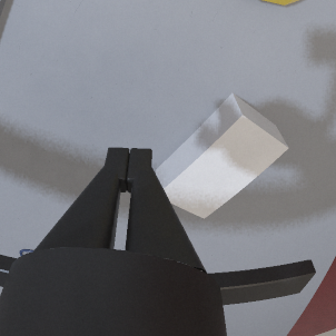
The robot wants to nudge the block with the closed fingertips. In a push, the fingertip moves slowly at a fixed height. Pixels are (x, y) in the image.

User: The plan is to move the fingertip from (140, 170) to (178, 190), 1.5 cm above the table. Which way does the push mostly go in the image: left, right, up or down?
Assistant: right

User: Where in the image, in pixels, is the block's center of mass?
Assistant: (218, 161)

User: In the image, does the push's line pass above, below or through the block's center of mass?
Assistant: Below it

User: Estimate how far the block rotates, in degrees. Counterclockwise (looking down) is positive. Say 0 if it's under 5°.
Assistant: 27
